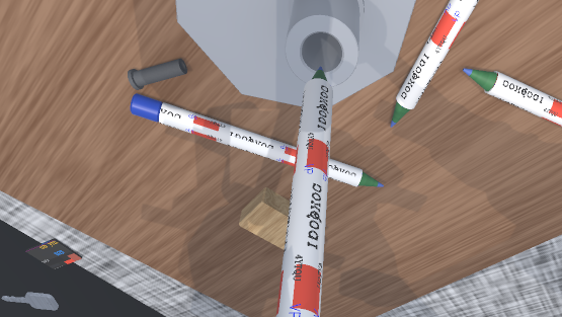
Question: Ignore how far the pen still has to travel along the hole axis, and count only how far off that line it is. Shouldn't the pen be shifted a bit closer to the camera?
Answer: Yes
